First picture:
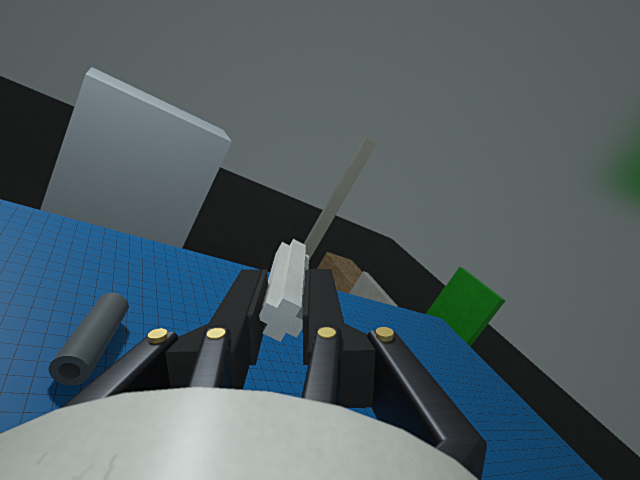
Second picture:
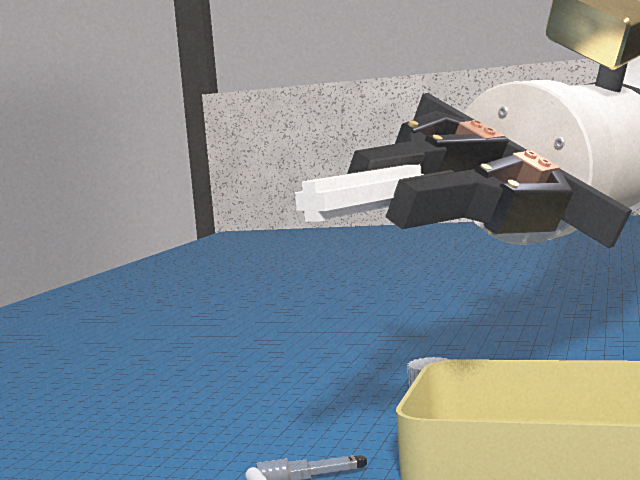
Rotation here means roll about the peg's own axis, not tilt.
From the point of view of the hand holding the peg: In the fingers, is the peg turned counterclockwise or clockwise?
clockwise

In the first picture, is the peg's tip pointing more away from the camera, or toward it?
away

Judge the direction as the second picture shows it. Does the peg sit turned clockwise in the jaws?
no

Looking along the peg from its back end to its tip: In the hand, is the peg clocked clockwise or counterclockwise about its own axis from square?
clockwise

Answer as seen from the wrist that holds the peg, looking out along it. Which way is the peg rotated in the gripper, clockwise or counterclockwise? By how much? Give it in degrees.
clockwise, 29°
